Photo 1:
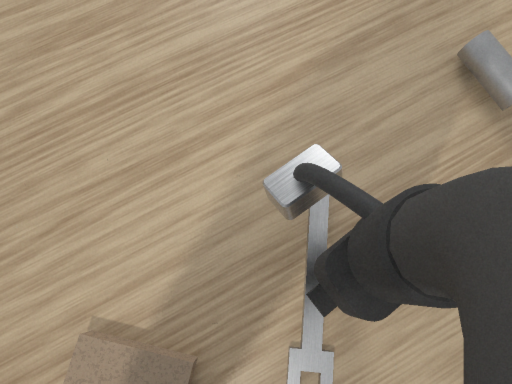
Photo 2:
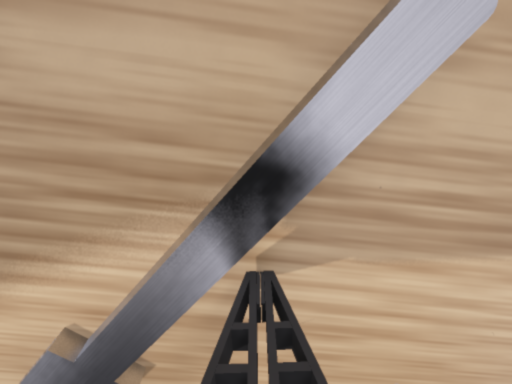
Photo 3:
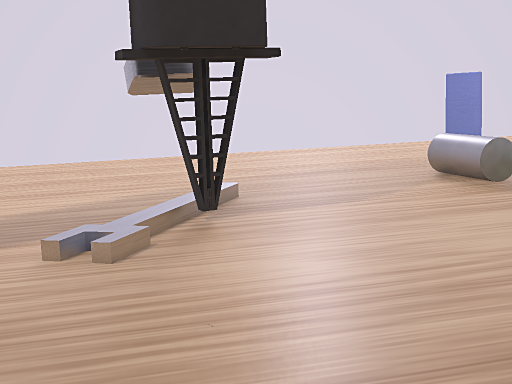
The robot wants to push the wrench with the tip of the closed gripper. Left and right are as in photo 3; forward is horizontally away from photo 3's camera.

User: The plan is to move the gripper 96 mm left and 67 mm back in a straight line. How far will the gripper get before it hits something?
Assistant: About 12 mm
